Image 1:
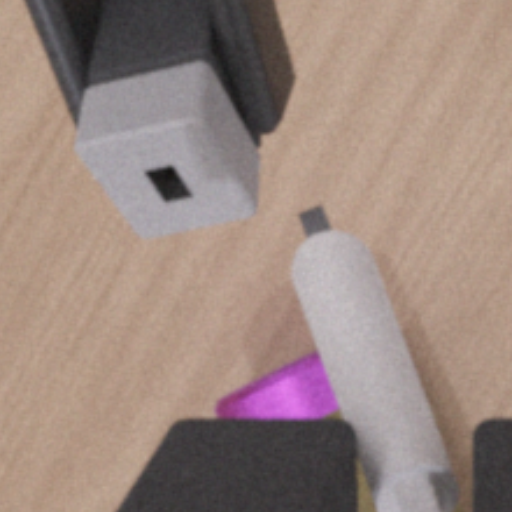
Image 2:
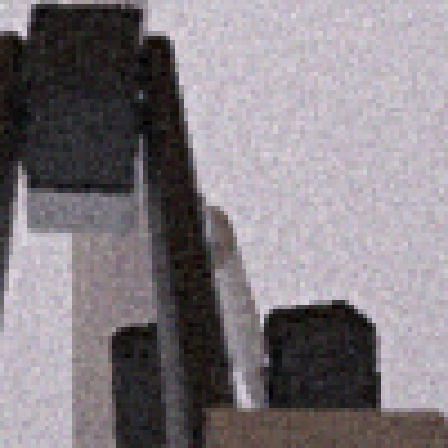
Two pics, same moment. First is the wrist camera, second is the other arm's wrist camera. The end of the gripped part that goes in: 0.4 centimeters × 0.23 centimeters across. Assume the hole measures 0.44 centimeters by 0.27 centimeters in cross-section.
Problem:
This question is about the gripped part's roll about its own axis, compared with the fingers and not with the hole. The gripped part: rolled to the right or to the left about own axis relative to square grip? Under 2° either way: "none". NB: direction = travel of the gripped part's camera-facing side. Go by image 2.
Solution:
left
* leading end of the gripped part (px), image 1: (316,222)
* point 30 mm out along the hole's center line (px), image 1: (132,475)
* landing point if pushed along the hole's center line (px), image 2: (197,173)
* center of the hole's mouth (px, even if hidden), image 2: (84,186)
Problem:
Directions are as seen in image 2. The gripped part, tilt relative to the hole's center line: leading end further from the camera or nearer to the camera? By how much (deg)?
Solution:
1° further
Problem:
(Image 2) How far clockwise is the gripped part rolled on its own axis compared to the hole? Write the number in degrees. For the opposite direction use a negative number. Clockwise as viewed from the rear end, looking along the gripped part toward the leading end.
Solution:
3
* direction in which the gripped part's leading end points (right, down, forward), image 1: [-0.33, -0.69, 0.65]
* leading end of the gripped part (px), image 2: (194,205)
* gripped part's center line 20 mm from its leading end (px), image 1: (379,393)
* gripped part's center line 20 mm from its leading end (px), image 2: (228,301)
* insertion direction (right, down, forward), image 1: [-0.06, -0.78, 0.62]
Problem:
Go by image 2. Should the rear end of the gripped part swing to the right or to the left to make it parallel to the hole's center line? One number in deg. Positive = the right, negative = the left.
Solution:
-16
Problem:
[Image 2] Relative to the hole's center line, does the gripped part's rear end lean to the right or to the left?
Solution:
right
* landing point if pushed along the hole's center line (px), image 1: (316,174)
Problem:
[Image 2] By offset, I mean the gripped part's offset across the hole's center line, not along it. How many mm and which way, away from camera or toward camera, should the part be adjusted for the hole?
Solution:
3 mm toward the camera.
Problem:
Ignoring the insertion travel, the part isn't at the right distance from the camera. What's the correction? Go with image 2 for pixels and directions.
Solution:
Bring it closer to the camera.
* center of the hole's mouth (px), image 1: (168,184)
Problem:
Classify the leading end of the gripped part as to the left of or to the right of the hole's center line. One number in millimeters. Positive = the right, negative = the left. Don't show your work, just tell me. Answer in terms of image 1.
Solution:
13
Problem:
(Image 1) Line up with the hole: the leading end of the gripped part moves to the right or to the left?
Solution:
left
